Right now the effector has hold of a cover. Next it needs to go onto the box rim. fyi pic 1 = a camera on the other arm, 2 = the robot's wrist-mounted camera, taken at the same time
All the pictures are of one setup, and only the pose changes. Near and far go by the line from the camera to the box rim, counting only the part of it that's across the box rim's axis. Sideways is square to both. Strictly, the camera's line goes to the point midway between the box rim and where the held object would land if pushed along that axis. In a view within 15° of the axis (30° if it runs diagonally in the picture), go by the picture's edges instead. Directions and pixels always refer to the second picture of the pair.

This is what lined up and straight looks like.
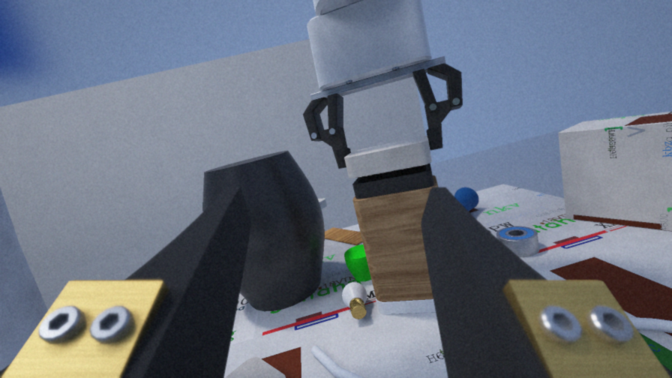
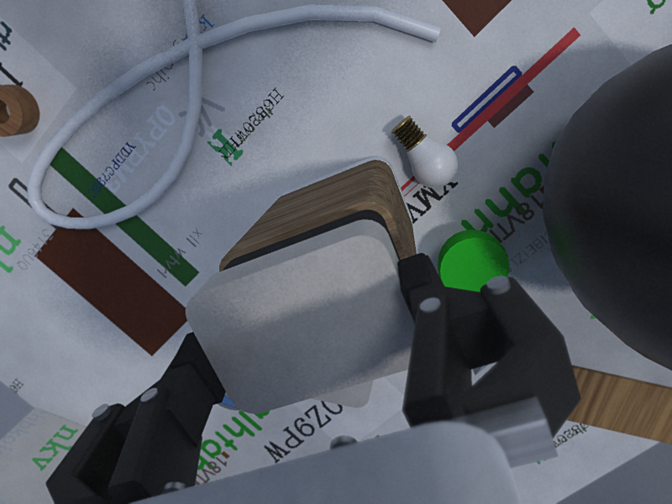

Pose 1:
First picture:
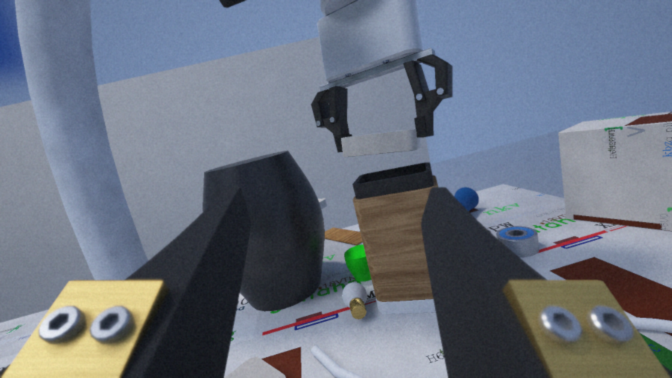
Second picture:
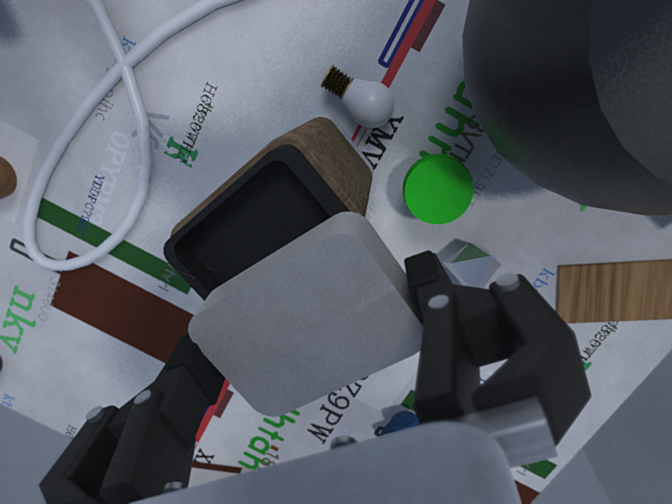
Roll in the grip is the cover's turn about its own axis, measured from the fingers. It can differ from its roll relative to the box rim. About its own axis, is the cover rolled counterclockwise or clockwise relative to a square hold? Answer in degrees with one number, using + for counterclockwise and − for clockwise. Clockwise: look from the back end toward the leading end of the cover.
12
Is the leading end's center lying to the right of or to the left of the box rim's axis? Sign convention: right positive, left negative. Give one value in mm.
25.1
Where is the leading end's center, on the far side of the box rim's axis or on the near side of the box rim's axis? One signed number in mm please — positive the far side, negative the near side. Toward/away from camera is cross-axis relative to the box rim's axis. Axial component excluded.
2.7
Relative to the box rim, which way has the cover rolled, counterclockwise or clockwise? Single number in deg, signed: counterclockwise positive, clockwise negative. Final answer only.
-5
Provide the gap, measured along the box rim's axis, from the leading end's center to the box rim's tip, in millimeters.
14.6

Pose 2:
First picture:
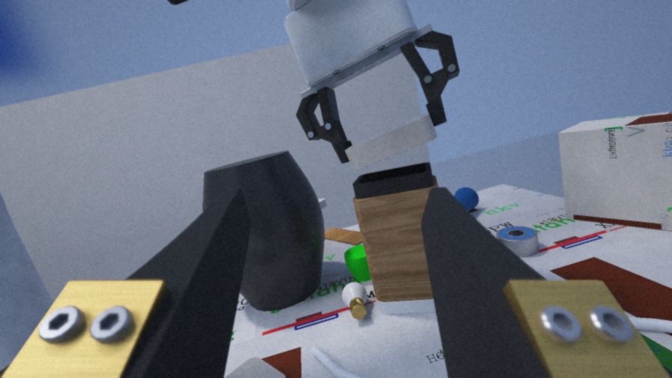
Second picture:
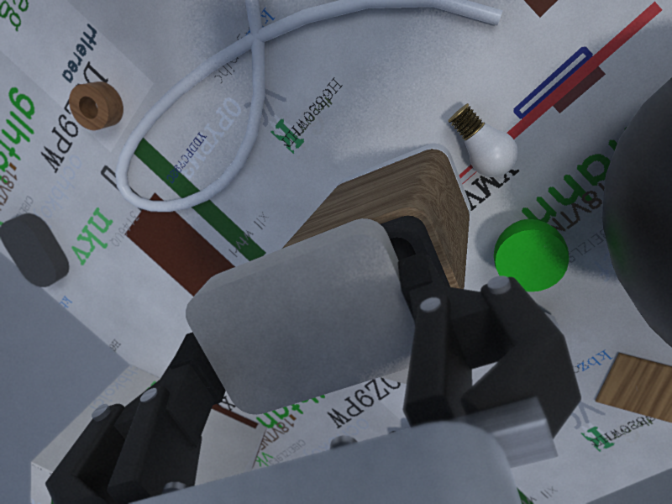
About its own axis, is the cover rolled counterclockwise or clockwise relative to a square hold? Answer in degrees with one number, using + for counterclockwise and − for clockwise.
1
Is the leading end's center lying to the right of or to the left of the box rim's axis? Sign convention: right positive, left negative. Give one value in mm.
-11.5
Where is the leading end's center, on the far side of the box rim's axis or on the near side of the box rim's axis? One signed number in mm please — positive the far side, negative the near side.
-1.2
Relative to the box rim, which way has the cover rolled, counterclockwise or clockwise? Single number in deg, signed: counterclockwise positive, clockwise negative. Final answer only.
-1
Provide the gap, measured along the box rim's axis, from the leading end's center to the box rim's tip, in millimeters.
17.1

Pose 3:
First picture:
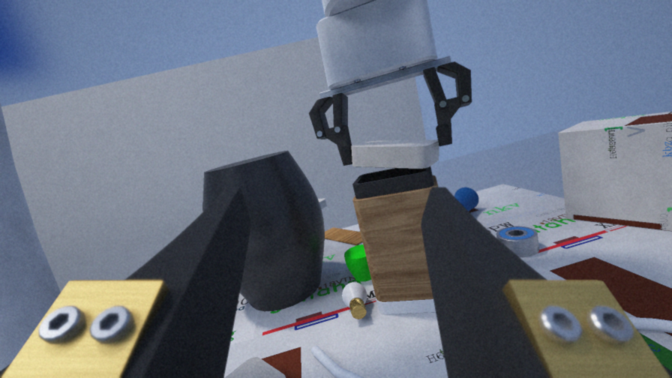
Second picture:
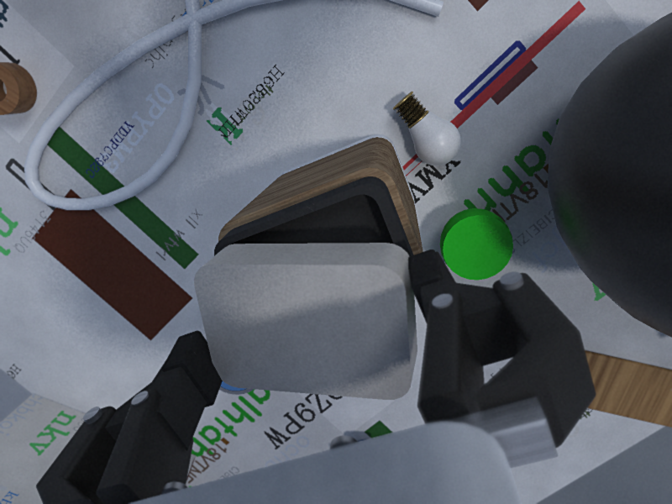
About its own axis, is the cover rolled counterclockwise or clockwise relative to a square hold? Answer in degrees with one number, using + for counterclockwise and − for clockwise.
-17
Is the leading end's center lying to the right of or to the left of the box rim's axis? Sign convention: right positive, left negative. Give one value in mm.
4.0
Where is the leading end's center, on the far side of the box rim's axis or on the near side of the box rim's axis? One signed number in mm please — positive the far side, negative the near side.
9.0
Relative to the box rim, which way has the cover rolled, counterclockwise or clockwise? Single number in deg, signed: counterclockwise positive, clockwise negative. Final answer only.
-17
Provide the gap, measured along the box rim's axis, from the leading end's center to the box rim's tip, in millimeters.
5.7

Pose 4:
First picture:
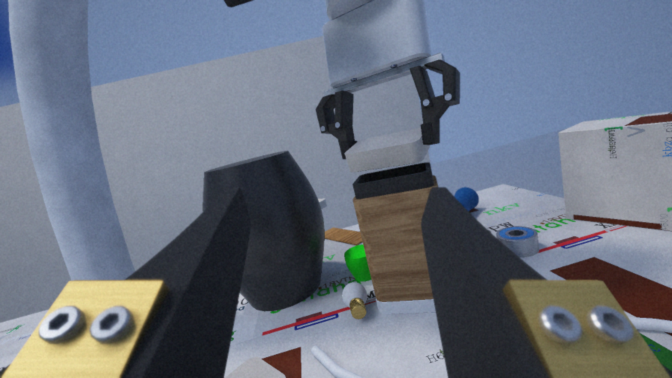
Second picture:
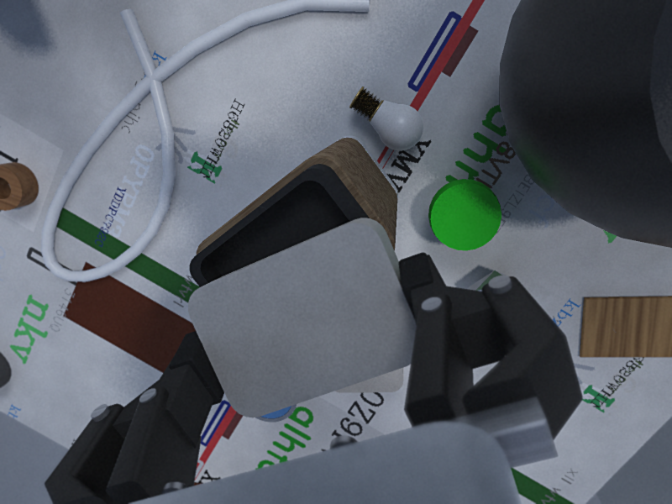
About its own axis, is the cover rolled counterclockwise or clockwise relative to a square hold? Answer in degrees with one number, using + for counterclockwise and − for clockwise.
3
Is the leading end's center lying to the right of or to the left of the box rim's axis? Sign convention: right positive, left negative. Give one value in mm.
15.0
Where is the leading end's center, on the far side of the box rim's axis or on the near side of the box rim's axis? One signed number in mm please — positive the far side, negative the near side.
5.2
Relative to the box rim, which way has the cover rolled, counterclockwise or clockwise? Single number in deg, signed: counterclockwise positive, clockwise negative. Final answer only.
-12
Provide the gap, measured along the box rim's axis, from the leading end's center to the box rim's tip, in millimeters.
8.8
